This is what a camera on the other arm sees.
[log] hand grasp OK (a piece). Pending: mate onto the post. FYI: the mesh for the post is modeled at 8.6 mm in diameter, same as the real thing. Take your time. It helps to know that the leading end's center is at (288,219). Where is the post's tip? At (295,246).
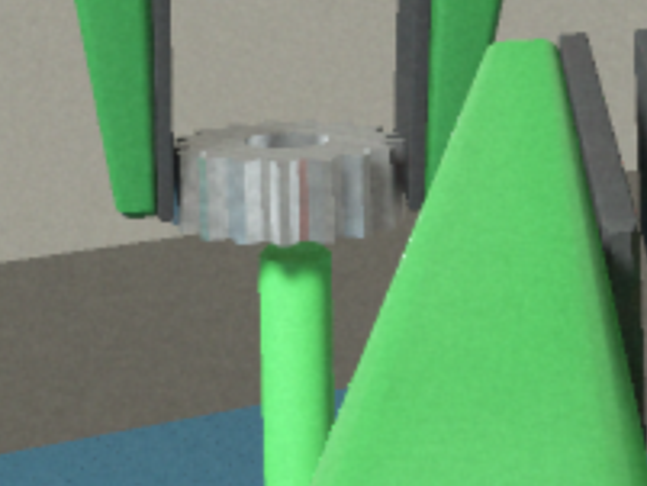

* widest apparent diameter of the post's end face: 57 px
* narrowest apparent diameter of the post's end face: 13 px
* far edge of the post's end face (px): (294,240)
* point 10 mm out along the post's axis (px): (293,163)
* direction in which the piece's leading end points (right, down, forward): [0.02, 0.99, 0.14]
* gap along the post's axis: 3.3 mm
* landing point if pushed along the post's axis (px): (289,246)
